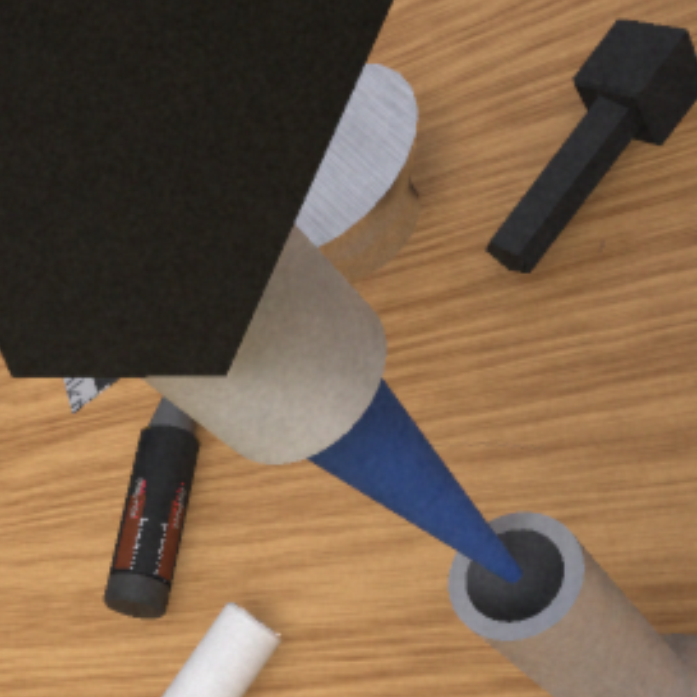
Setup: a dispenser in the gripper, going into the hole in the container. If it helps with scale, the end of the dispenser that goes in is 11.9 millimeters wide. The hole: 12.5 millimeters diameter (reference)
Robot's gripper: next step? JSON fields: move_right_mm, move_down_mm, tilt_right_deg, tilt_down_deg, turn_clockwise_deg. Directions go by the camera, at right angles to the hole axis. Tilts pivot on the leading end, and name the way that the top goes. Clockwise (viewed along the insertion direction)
{"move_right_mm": 0.0, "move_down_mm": 0.1, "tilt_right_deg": 1, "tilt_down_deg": 0, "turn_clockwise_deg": 0}
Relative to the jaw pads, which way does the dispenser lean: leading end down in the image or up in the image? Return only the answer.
down
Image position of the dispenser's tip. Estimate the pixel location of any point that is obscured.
(512, 574)
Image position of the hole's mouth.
(513, 575)
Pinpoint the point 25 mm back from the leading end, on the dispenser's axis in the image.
(425, 494)
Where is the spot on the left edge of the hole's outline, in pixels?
(466, 588)
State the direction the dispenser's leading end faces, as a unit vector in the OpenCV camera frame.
[0.61, 0.37, 0.70]
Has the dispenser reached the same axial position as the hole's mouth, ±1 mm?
yes
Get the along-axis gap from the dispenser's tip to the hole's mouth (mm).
0
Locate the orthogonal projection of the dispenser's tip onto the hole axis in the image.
(513, 574)
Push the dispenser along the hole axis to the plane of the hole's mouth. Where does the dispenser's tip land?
(513, 574)
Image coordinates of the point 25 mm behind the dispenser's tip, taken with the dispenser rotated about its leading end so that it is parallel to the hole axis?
(428, 491)
